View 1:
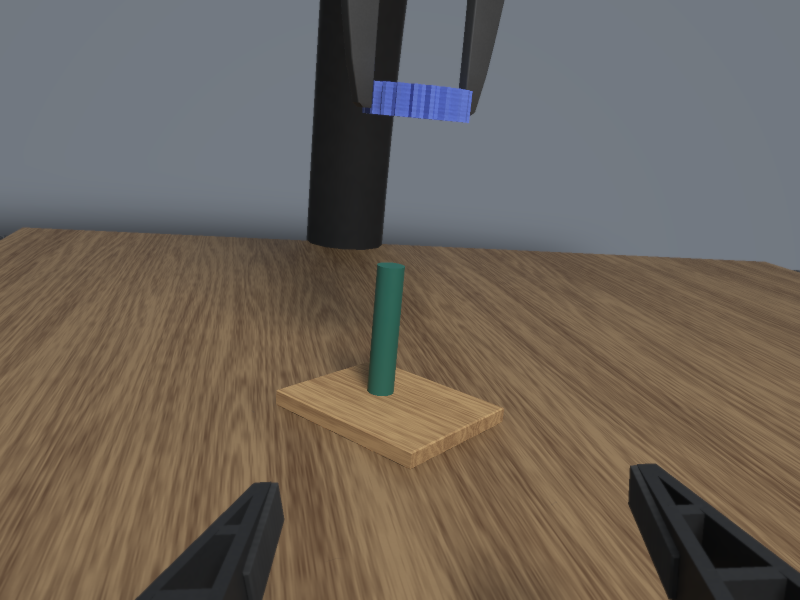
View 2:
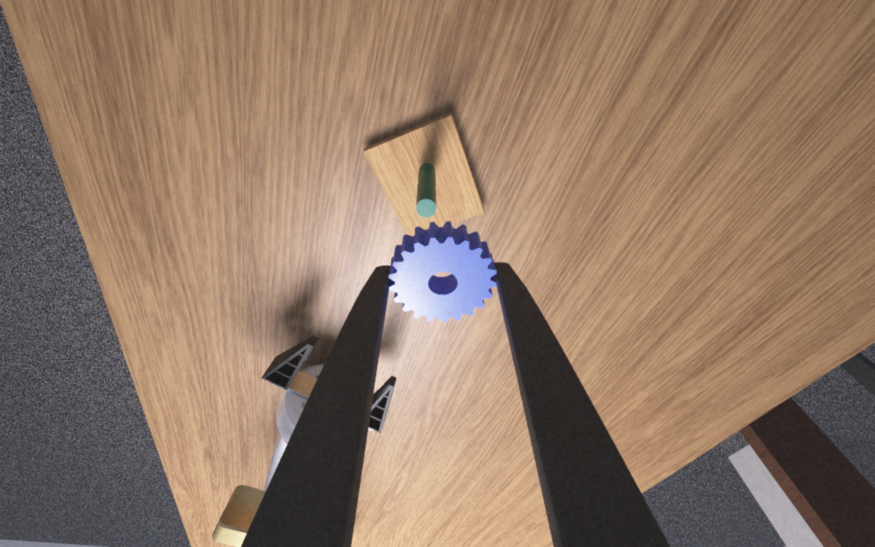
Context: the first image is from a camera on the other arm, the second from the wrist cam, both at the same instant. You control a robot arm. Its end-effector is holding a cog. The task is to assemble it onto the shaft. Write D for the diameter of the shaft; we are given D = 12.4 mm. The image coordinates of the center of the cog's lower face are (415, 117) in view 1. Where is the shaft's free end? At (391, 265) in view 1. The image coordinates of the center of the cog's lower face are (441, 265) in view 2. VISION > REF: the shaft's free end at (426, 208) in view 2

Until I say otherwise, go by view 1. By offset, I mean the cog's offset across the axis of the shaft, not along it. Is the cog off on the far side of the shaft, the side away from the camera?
Yes
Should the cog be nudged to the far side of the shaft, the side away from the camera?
No
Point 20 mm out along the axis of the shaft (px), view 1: (394, 220)
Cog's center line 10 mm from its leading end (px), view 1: (417, 93)
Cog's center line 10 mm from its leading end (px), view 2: (442, 279)
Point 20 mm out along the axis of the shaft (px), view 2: (425, 224)
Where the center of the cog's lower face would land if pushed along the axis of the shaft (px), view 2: (439, 202)
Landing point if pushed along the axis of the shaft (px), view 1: (402, 263)
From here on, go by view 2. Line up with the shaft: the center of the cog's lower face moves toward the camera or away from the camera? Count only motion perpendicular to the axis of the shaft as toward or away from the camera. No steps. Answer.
Away
